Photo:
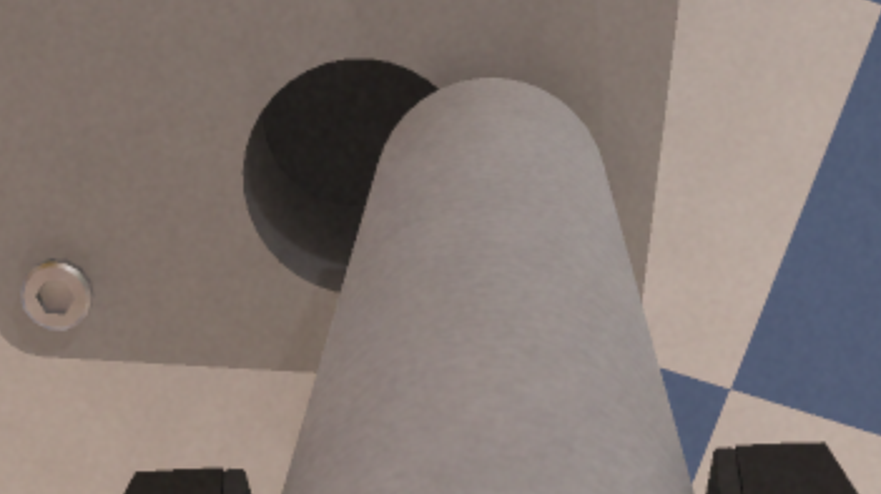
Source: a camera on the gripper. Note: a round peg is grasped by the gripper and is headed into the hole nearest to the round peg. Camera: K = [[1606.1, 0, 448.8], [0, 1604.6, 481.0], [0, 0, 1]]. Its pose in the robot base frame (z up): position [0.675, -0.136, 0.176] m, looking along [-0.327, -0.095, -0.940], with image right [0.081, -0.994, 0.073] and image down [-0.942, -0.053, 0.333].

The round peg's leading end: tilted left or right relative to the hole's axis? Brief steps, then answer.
Leading end at (490, 195)
50 mm back along its center line: (488, 428)
If it were straight, that would be at (584, 356)
The difference has a component of 93.7 px left
At about 19.19 px/mm, that's 93.7 / 19.19 = 4.9 mm
Its rear end leans asin(4.9 / 50) = 6° that way, so its leading end points right
Answer: Right

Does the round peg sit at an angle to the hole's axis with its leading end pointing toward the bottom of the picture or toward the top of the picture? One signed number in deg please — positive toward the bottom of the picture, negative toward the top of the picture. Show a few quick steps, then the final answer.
Leading end at (490, 195)
50 mm back along its center line: (488, 428)
If it were straight, that would be at (584, 356)
The difference has a component of 72.5 px toward the bottom of the picture
At about 18.54 px/mm, that's 72.5 / 18.54 = 3.9 mm
Its rear end leans asin(3.9 / 50) = 4° that way, so its leading end points toward the top of the picture
Answer: -4

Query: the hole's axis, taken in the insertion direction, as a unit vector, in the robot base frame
[0.00, 0.00, -1.00]

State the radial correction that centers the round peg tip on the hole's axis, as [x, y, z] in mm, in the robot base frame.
[0.4, 10.4, 0.0]

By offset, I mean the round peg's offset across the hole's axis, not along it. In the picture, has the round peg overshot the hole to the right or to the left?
It has overshot to the right.

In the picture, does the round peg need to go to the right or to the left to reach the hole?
It needs to go to the left.

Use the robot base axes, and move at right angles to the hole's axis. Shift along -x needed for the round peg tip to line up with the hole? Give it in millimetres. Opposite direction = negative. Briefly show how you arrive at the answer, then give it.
Move right ≈ -10.4 mm, along [0.08, -1.00, 0.00]
Move toward the bottom of the picture ≈ -1.2 mm, along [-1.00, -0.08, 0.00]
x: -10.4 × 0.08 + -1.2 × -1.0 = 0.4 mm
Answer: -0.4

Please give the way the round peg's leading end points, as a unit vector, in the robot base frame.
[0.09, -0.09, -0.99]

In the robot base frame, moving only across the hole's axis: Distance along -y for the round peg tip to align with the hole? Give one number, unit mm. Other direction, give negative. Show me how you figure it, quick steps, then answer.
Move right ≈ -10.4 mm, along [0.08, -1.00, 0.00]
Move toward the bottom of the picture ≈ -1.2 mm, along [-1.00, -0.08, 0.00]
y: -10.4 × -1.0 + -1.2 × -0.08 = 10.5 mm
Answer: -10.5

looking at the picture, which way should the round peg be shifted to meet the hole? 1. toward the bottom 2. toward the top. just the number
2

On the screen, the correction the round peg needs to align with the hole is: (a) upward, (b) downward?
(a) upward
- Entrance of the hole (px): (361, 179)
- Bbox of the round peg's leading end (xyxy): [374, 78, 606, 306]
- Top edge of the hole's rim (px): (358, 58)
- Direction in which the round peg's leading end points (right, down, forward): [0.03, -0.41, 0.91]

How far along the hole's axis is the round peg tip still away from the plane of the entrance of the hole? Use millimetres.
Unclear from nearly end-on: probably 0 to 11 mm. A side view would help.
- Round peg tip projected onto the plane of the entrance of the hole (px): (488, 192)
